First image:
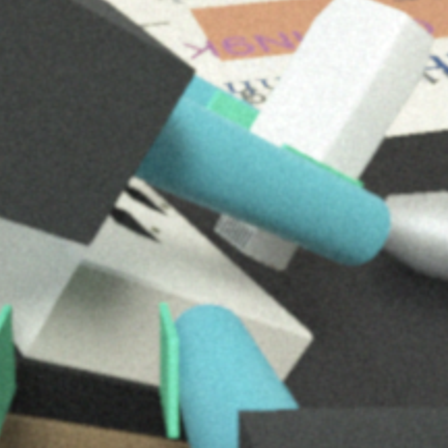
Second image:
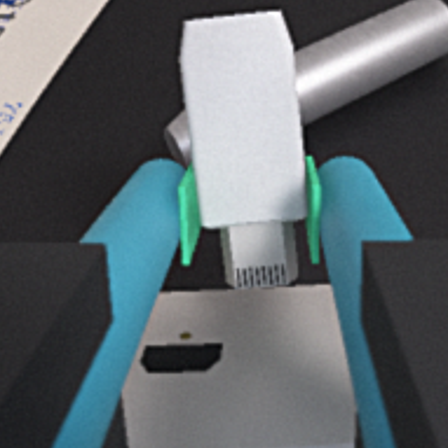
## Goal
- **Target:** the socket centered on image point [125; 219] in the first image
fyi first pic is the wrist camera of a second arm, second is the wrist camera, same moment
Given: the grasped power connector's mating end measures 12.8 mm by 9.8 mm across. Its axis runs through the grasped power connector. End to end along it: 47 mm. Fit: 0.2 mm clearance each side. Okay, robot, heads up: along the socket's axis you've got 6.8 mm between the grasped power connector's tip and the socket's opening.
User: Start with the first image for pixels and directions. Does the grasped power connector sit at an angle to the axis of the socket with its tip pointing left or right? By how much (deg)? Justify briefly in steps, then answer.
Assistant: Tip at (245, 248)
30 mm back along its center line: (334, 102)
If it were straight, that would be at (338, 104)
The difference has a component of 4.2 px left
At about 5.73 px/mm, that's 4.2 / 5.73 = 0.7 mm
Its back end leans asin(0.7 / 30) = 1° that way, so its tip points right
Final answer: 1° right

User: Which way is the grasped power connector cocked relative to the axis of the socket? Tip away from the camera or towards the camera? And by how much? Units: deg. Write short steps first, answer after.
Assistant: If it were straight, the grasped power connector would be seen about 80° from end-on
It's seen about 83° from end-on
Its back end leans 83 - 80 = 3° away from the camera, so its tip points towards the camera
Final answer: 3° towards

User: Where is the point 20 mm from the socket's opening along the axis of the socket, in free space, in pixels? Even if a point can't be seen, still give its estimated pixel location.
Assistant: (181, 124)

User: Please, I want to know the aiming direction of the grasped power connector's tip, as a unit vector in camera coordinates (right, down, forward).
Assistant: [-0.48, 0.83, 0.27]

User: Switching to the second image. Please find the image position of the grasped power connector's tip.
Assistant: (262, 278)

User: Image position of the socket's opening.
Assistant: (180, 358)

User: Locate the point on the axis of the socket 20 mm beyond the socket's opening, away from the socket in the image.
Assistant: (167, 241)

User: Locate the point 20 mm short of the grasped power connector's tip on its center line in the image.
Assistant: (250, 170)

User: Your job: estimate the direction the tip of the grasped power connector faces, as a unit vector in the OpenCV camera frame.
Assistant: [0.10, 0.97, 0.20]

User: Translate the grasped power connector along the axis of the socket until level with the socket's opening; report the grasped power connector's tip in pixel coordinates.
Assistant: (265, 312)

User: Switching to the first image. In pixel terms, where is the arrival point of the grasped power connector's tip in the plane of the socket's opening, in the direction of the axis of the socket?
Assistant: (225, 278)

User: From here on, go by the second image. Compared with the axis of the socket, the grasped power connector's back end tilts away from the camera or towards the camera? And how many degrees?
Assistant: 1° away
